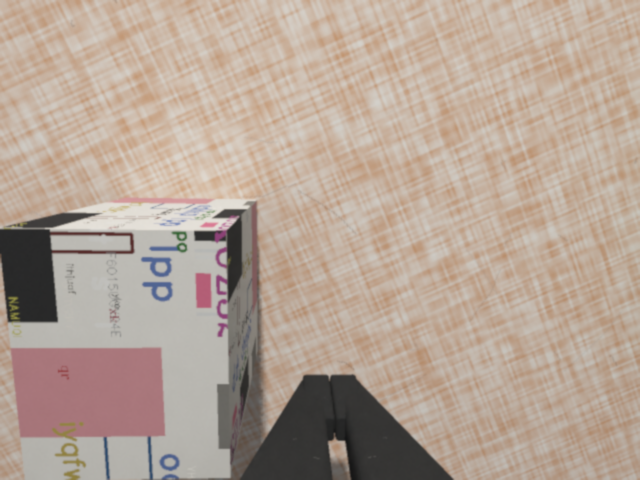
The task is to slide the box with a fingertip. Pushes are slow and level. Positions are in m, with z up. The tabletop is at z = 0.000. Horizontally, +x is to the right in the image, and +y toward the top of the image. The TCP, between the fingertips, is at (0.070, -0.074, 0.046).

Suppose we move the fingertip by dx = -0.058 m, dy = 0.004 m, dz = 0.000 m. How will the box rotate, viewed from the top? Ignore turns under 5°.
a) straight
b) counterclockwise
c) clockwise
c

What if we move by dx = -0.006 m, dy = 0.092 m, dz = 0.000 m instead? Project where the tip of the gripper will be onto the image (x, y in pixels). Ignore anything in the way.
(307, 77)

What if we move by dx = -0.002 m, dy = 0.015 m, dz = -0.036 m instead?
(317, 303)

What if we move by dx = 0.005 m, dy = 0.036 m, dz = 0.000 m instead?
(346, 274)
